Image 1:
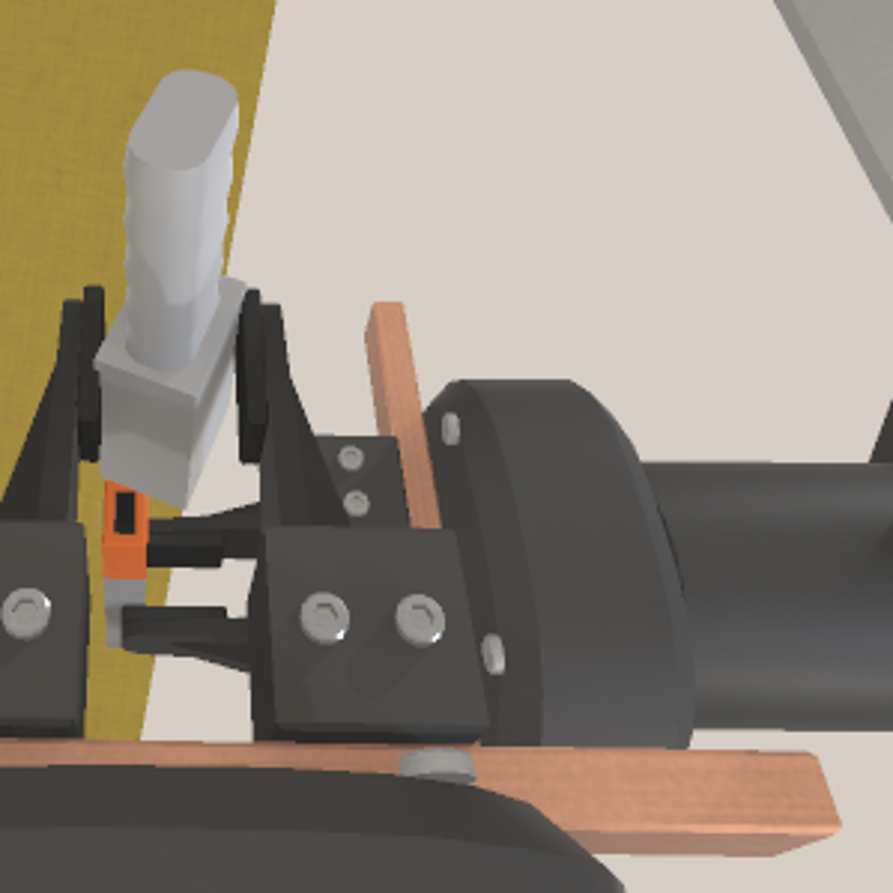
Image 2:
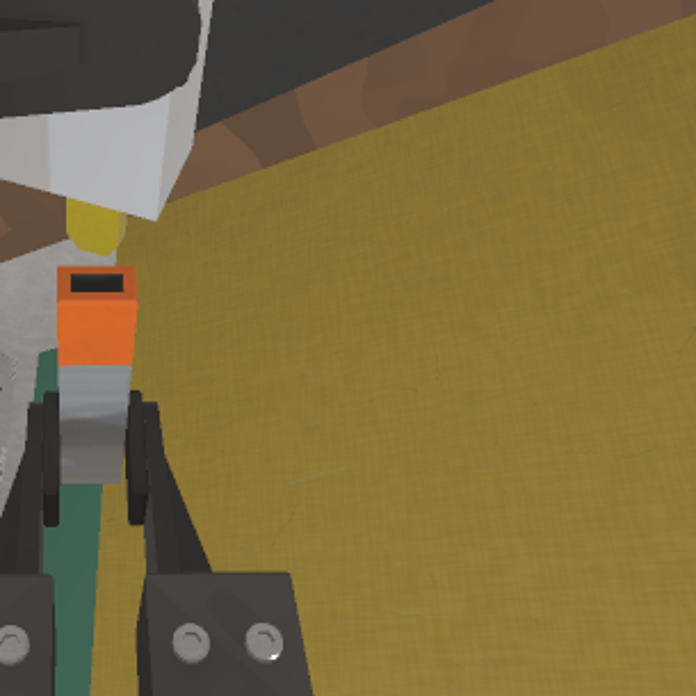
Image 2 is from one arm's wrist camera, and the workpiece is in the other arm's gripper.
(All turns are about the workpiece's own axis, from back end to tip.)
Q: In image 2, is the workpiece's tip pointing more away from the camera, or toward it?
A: away
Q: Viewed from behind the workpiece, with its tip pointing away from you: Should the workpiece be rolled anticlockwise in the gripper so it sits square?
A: yes
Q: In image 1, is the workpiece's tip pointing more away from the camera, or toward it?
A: away
